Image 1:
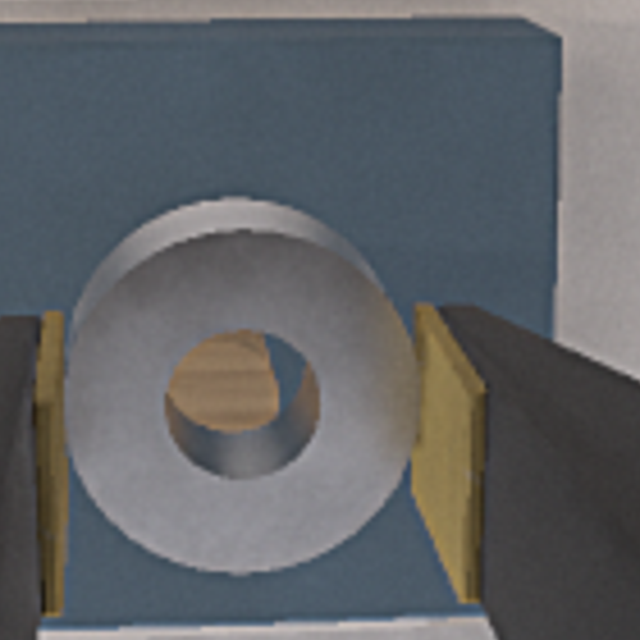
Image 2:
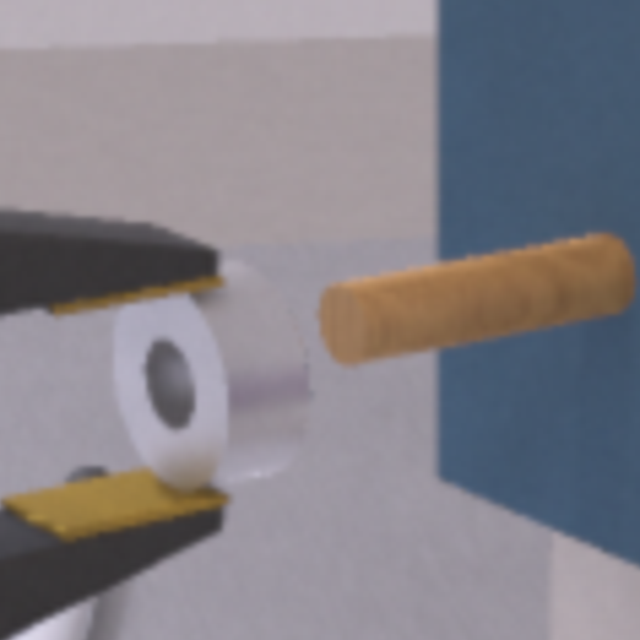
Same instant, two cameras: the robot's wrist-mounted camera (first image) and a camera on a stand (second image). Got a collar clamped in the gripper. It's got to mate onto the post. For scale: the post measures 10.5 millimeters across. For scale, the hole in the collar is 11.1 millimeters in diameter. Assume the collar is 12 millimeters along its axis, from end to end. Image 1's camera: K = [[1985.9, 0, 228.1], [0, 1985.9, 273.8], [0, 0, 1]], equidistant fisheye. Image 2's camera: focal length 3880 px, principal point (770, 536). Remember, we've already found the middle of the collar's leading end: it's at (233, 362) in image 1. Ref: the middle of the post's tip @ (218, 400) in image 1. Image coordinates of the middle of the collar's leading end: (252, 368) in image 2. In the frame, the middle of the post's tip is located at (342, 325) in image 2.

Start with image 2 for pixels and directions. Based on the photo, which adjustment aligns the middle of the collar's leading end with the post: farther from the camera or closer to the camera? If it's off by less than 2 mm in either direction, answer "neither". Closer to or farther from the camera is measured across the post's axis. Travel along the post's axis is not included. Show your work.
Image 2: leading end at (252, 368), post at (342, 325)
Image 1: leading end at (233, 362), post at (218, 400)
Let g be the gap along the axis, d the offset away from image 2's camera, and s the offset downward in image 2
s ≈ 3.1 mm
In image 2 it looks 11.5 mm out along the axis: 0.84 g + 0.54 d = 11.5
In image 1 it looks -2.7 mm out along the axis: 0.29 g + 0.94 d - 0.17 s = -2.7
Solving: g = 18.9 mm, d = -8.2 mm
So: Farther

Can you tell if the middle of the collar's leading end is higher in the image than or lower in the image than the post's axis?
Lower

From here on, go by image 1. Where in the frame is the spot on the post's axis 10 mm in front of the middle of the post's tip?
(225, 435)

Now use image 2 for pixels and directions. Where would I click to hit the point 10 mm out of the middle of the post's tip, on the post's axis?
(274, 338)

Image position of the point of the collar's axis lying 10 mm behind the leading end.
(180, 382)

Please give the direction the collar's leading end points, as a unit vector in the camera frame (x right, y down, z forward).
[0.76, -0.19, 0.62]

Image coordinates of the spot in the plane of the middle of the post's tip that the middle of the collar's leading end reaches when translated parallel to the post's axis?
(382, 342)

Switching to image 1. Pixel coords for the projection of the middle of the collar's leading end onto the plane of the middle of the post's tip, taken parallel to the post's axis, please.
(220, 303)
